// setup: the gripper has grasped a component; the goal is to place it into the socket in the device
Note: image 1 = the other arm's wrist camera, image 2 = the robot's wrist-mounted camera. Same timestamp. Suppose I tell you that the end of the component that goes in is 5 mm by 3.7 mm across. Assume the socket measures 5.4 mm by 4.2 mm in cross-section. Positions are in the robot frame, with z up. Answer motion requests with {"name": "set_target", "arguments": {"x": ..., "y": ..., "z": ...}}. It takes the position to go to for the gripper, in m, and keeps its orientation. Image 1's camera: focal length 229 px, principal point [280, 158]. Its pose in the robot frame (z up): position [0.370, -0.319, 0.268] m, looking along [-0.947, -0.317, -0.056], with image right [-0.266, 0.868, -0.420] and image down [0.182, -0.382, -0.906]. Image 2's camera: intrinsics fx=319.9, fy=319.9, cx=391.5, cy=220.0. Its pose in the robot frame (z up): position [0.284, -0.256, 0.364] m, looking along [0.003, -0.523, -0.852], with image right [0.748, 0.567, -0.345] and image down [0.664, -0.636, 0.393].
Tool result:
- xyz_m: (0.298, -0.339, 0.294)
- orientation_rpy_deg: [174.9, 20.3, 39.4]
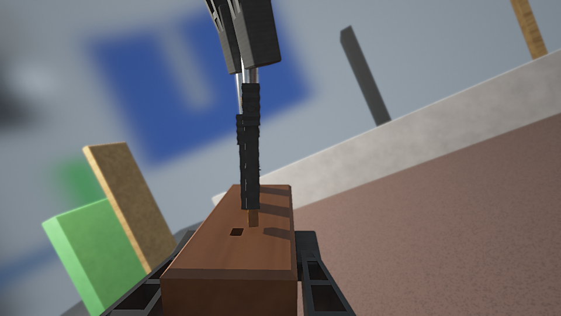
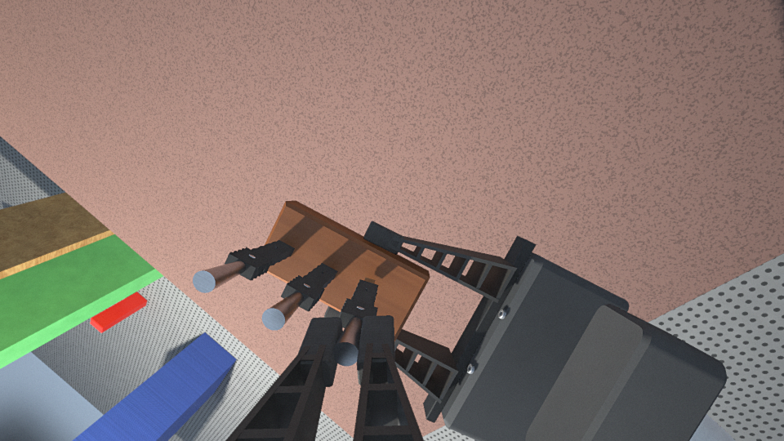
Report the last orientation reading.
[174.9, 20.3, 39.4]
